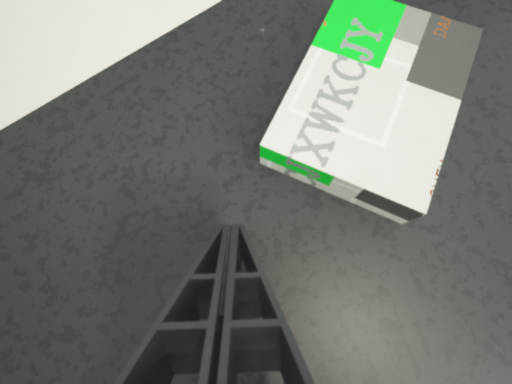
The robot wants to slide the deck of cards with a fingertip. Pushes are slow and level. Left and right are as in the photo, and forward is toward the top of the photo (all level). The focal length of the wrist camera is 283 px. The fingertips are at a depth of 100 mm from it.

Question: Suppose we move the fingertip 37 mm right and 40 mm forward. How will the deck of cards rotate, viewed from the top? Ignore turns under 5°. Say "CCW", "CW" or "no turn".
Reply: no turn

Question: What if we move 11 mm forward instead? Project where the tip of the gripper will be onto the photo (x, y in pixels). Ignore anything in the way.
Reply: (233, 211)
